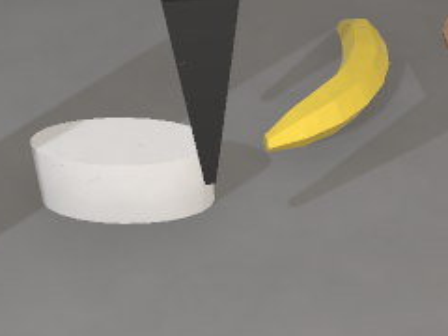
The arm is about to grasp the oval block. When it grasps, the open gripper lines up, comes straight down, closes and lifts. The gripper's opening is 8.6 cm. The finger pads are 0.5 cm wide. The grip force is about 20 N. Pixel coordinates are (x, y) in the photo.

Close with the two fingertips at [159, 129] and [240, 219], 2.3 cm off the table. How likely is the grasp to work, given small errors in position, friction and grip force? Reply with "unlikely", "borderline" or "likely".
unlikely
